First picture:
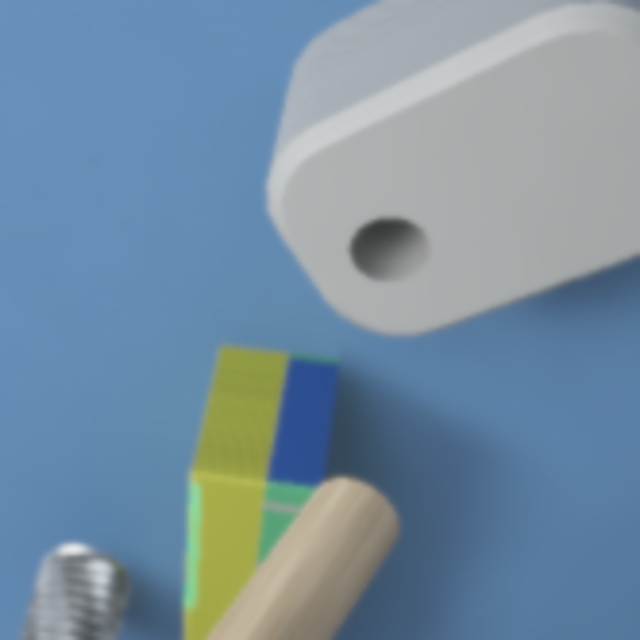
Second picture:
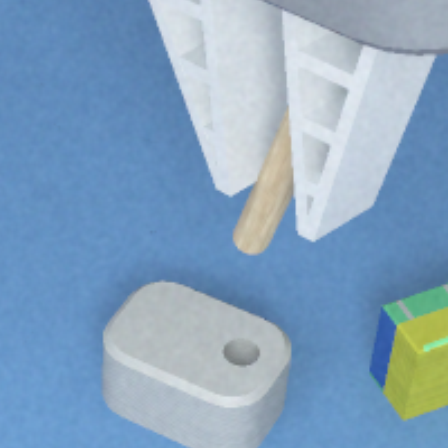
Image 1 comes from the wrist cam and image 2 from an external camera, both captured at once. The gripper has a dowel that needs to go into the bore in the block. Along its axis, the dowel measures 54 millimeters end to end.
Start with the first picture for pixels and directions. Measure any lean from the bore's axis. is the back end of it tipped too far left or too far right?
left
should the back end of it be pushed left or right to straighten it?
right
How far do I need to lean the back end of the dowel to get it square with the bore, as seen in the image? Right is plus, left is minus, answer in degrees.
20°
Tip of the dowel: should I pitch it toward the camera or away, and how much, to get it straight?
Toward, 4°
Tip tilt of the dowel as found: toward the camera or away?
As found, the tip is tilted 4° away from the camera.
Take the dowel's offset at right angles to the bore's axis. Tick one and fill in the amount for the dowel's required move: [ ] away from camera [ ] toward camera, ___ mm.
Away from camera, 1 mm
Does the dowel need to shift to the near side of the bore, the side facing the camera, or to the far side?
far
